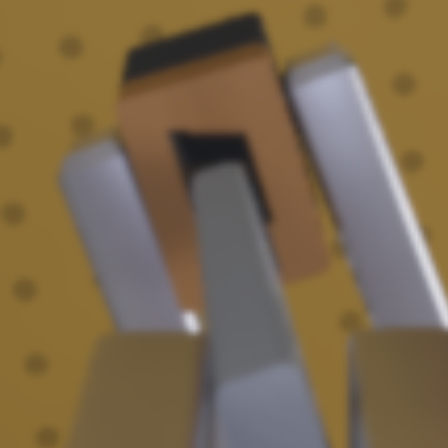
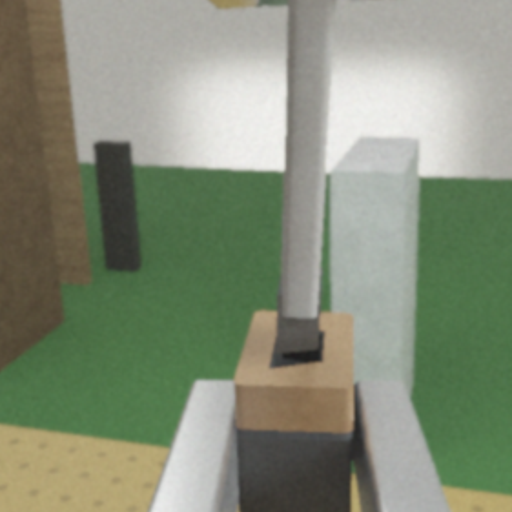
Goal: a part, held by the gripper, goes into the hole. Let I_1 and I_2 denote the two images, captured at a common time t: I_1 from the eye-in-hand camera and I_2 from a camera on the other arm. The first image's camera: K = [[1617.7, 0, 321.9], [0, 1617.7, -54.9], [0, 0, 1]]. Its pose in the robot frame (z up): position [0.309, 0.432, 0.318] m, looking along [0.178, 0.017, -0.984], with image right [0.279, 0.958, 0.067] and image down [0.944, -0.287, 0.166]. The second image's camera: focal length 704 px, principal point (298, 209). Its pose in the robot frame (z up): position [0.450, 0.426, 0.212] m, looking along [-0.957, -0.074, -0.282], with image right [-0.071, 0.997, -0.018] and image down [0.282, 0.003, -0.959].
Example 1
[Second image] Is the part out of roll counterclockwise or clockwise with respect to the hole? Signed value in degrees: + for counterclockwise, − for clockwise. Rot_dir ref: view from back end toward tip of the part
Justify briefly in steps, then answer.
Across its tip, its midline runs from (279, 333) to (317, 335)
Matched to the hole, that would run from (279, 333) to (317, 336)
So it's rolled about 2° counterclockwise
Answer: +2
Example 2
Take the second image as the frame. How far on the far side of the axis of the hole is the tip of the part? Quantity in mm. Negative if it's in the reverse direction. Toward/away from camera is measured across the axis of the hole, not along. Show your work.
The second image: tip at (298, 334), hole at (299, 345)
The first image: tip at (230, 209), hole at (224, 187)
Let g be the gap along the axis, d the offset away from the second image's camera, and s the offset to the right in the second image
s ≈ 0.0 mm
In the second image it looks 1.5 mm out along the axis: 0.89 g + 0.46 d = 1.5
In the first image it looks 2.2 mm out along the axis: 0.31 g - 0.9 d - 0.3 s = 2.2
Solving: g = 2.5 mm, d = -1.6 mm
Answer: -1.6
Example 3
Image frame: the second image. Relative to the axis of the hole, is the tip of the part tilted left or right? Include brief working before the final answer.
Tip at (298, 334)
30 mm back along its center line: (307, 127)
If it were straight, that would be at (296, 126)
The difference has a component of 11.1 px right
At about 7.64 px/mm, that's 11.1 / 7.64 = 1.5 mm
Its back end leans asin(1.5 / 30) = 3° that way, so its tip points left
Answer: Left
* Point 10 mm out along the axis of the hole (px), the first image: (226, 221)
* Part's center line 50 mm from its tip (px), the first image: (281, 443)
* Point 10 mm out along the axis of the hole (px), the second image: (298, 281)
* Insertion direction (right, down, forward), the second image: [0.01, 0.96, 0.28]
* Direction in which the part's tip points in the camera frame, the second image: [-0.04, 0.96, 0.29]
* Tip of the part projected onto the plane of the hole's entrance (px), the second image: (298, 350)
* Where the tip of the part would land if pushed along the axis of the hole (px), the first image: (229, 201)
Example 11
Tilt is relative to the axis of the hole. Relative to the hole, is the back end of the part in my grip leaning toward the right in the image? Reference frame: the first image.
Yes
